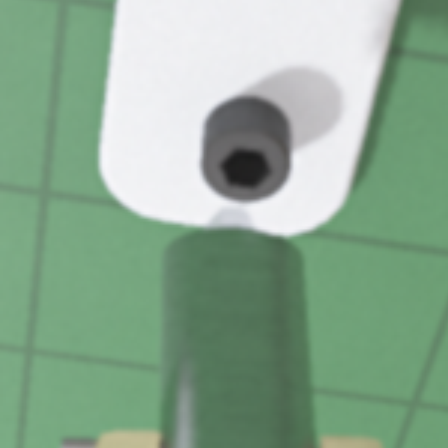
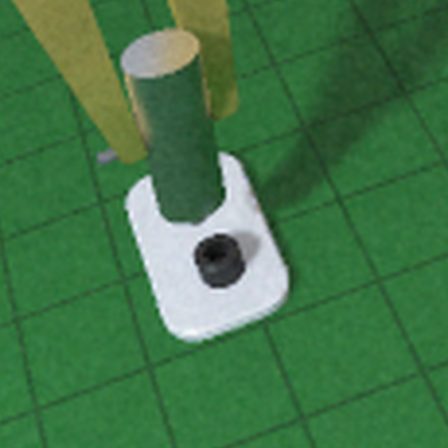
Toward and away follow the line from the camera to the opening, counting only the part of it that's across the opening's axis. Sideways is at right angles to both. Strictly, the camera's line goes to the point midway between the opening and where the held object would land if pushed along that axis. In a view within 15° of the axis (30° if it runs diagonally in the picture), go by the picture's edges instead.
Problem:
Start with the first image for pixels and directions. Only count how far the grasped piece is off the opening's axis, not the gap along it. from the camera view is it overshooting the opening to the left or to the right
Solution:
to the left
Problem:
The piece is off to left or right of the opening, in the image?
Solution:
Left
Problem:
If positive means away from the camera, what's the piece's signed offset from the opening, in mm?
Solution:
-1.2 mm
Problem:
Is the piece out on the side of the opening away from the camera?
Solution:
No
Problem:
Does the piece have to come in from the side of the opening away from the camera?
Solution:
No
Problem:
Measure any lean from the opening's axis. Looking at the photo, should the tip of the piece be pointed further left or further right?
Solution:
It should be pointed further right.
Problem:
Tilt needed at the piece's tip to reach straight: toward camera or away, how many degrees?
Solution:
Away, 10°
